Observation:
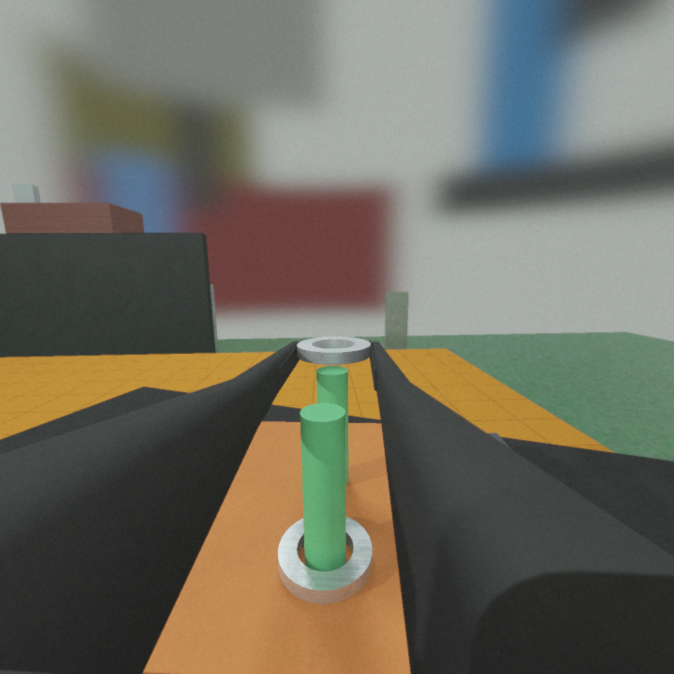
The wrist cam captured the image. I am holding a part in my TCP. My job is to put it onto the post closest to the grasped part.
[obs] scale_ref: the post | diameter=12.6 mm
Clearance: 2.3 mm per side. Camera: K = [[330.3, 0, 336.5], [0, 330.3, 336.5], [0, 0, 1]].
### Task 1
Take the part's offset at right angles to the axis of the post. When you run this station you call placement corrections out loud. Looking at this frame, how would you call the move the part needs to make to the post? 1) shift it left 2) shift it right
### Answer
1
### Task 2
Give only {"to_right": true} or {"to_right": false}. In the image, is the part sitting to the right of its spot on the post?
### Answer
{"to_right": true}
